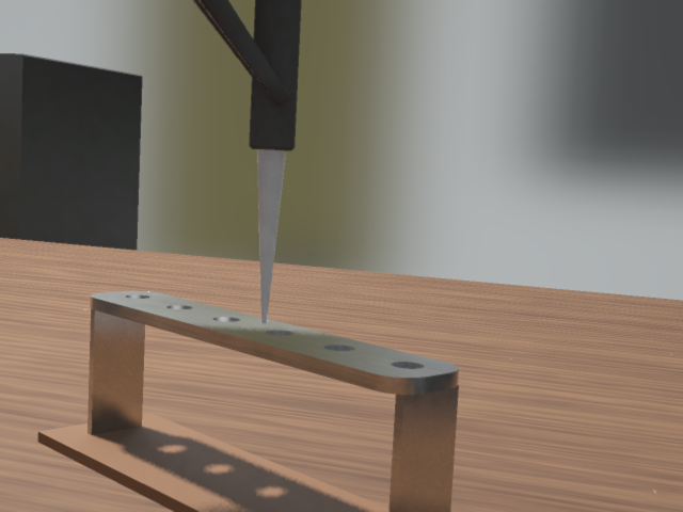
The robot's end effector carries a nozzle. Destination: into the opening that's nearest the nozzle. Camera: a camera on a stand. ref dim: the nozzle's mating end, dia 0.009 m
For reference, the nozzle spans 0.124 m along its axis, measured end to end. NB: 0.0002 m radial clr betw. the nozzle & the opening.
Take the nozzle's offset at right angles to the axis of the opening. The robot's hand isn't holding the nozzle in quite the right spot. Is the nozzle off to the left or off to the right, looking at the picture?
It's off to the left.
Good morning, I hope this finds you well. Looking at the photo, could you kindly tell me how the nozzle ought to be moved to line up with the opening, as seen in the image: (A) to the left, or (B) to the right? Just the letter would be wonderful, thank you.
B
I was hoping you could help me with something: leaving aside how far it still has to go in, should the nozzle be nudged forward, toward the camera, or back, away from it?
back
